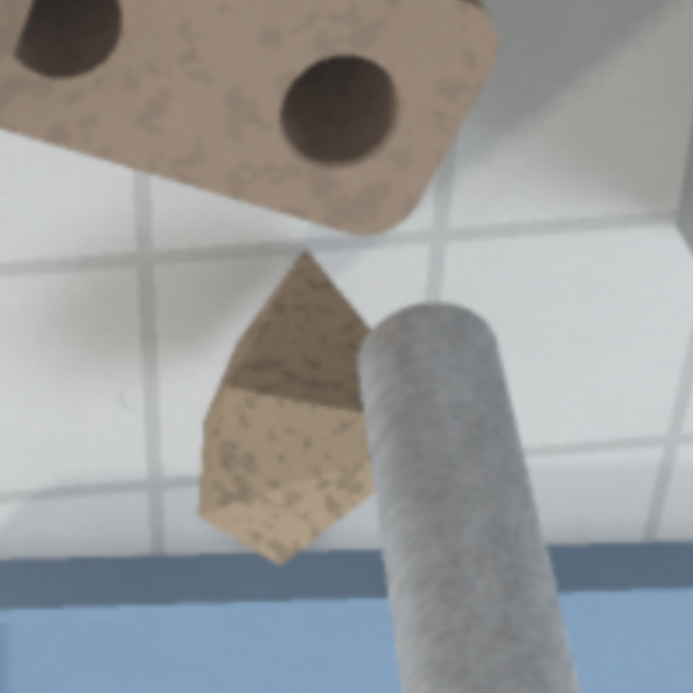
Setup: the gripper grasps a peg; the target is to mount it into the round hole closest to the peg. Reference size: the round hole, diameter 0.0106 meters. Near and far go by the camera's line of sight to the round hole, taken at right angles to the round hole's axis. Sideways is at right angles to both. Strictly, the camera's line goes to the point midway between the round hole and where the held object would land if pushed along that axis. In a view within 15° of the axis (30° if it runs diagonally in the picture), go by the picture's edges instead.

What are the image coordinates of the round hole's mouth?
(340, 112)

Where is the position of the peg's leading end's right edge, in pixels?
(485, 335)

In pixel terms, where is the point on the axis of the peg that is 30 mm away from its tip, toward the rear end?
(484, 661)

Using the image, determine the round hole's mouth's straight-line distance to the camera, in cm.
14.9 cm

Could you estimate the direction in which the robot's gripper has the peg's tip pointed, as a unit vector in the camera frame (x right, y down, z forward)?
[0.00, -0.69, 0.72]

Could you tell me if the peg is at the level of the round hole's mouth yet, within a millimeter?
no

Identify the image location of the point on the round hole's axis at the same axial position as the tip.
(427, 353)

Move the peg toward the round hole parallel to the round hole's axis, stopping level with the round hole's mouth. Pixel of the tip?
(339, 112)

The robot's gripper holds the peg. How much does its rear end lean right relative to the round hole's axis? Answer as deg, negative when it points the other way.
-5.7

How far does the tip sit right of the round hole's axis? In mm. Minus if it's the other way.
-0.1
